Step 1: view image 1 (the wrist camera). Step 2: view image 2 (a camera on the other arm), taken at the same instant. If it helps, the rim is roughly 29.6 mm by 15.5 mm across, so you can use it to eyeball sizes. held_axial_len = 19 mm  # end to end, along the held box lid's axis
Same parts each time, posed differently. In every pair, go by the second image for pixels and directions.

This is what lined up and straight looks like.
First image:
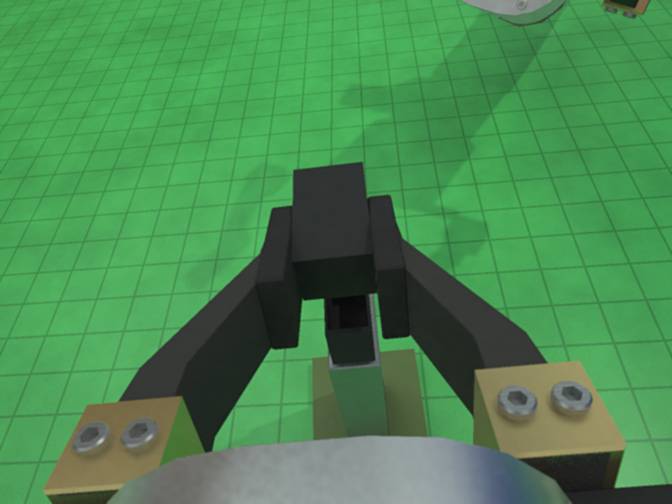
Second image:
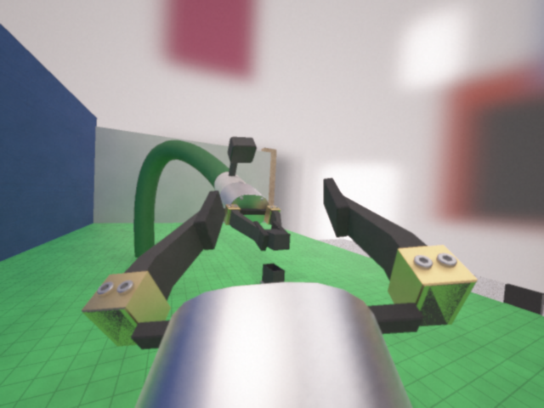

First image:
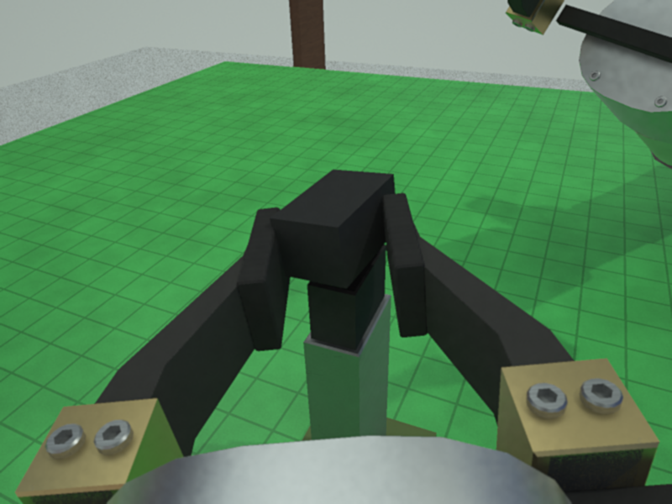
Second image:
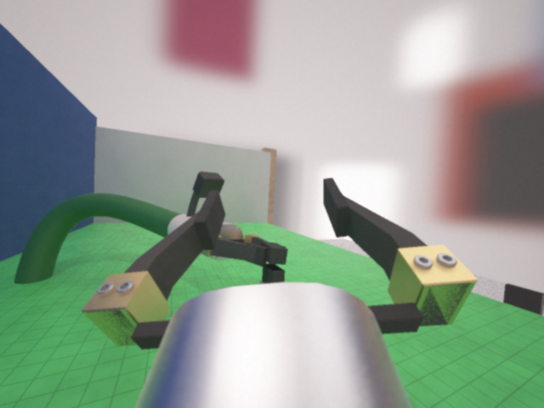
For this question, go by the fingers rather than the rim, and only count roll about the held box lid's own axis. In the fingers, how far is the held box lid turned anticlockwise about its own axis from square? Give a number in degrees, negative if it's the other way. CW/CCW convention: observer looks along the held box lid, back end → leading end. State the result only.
-29
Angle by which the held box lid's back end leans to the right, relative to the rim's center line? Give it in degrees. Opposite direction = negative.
6
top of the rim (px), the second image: (273, 267)
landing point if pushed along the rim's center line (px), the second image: (271, 266)
